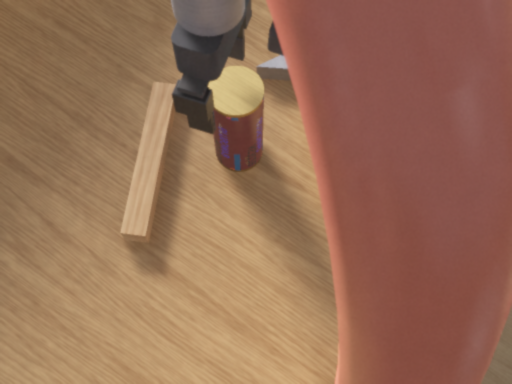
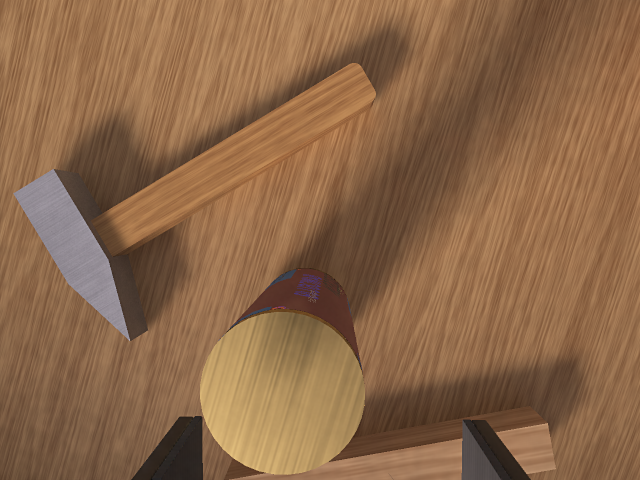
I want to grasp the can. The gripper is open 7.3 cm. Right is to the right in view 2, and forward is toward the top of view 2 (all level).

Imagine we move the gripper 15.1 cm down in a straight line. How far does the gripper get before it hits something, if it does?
About 1.9 cm
